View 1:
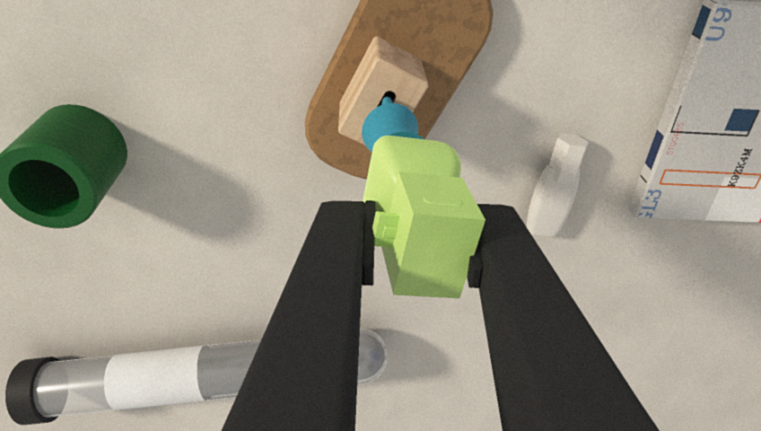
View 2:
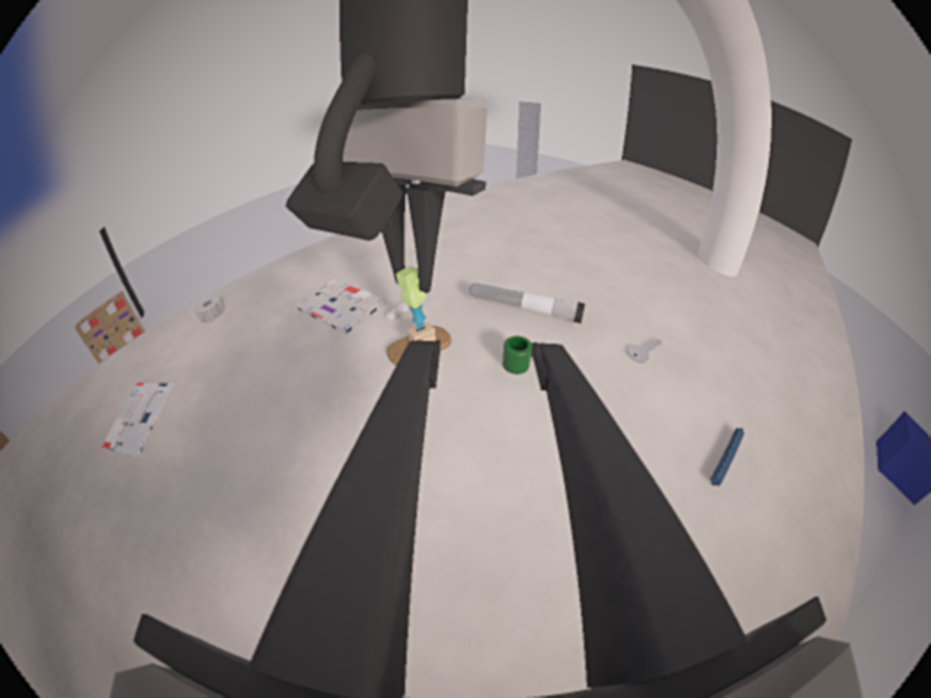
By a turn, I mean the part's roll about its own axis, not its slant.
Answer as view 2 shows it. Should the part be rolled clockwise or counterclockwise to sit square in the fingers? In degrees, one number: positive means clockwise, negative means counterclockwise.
-9
